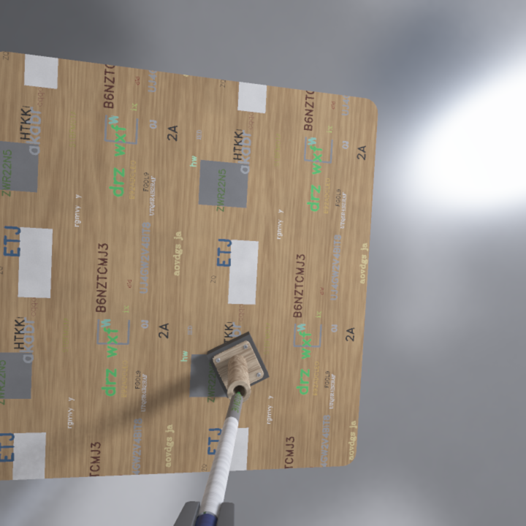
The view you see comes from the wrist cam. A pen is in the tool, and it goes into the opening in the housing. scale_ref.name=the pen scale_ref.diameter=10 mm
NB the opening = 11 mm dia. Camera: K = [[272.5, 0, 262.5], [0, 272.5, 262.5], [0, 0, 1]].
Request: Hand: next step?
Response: Tilt the pen's rear end 8 degrees right, pivoting on its leading end. Move the pen 1.2 mm to the far side. Then guide it straight in.

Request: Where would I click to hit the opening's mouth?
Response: (239, 392)

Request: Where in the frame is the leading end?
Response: (238, 391)

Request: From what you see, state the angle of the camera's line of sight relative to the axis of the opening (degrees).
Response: 27

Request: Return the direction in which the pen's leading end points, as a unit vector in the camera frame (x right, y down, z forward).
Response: [0.03, -0.01, 1.00]

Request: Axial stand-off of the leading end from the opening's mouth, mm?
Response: 1.8 mm

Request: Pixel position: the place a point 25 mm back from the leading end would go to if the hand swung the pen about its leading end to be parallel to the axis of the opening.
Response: (239, 408)

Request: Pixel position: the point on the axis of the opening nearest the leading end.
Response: (239, 393)

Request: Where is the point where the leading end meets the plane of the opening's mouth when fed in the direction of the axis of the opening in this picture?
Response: (238, 390)
